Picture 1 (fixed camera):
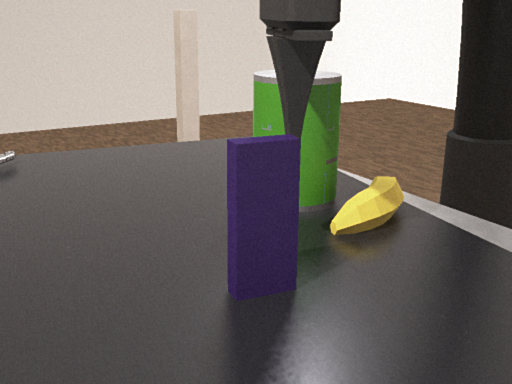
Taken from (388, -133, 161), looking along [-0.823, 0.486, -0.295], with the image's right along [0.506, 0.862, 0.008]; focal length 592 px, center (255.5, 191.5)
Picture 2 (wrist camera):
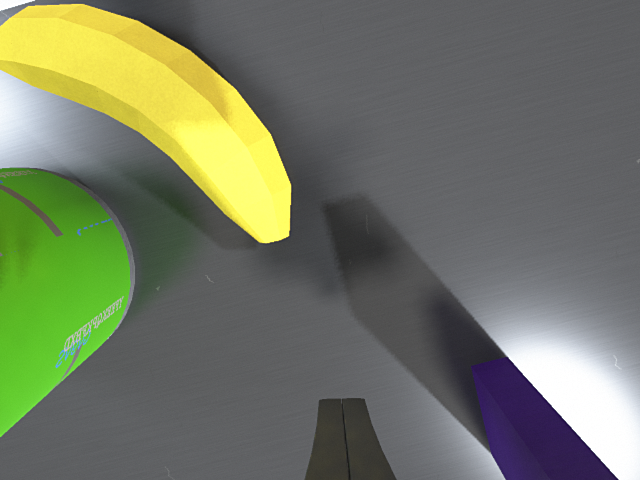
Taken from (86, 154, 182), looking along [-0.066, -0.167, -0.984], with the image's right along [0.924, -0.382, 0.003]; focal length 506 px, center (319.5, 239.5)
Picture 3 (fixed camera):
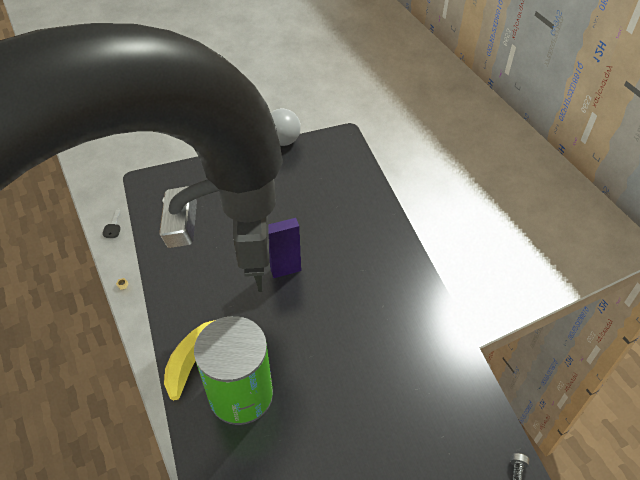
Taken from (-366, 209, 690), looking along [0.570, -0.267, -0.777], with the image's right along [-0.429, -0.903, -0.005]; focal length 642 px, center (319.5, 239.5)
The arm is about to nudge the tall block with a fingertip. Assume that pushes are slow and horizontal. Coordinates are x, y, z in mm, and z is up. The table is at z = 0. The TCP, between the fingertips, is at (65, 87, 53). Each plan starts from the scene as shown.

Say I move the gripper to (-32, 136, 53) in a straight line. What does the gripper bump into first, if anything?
The can

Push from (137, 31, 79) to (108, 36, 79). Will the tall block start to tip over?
Yes

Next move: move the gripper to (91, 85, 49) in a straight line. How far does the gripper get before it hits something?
All the way

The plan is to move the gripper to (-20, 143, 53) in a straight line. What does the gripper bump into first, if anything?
The can

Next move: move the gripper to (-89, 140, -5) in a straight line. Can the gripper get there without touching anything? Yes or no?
No
